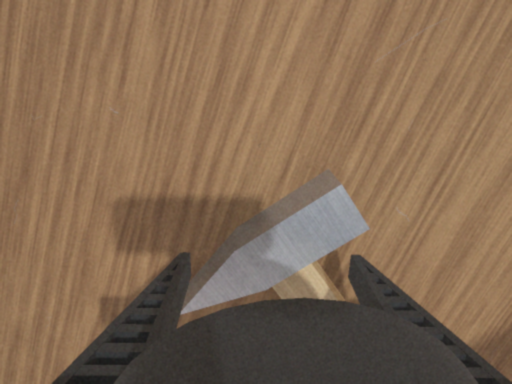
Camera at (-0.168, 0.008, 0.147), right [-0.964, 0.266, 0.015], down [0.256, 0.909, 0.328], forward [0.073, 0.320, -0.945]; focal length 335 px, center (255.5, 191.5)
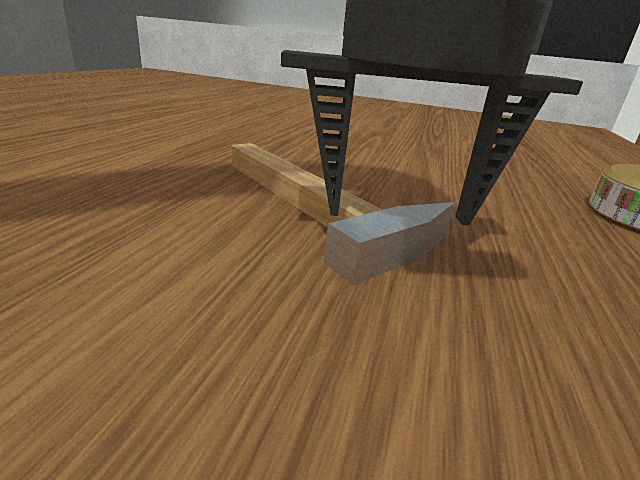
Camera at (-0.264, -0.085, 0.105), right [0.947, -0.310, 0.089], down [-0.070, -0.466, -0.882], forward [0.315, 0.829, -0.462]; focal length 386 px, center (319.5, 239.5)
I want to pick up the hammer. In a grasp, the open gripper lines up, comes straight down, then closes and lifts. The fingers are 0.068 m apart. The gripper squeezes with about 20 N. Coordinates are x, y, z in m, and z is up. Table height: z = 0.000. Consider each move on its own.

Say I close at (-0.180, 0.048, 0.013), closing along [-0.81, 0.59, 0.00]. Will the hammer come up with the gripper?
No

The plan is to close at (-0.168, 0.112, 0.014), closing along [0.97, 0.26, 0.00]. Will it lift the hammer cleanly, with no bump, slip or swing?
Yes

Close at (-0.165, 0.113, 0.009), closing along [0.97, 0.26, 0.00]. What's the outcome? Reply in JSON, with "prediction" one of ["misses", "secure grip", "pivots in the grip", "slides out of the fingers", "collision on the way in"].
{"prediction": "secure grip"}

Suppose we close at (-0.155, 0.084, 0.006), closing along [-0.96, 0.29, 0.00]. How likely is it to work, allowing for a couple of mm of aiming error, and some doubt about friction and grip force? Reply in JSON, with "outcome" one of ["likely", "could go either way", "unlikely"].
{"outcome": "could go either way"}
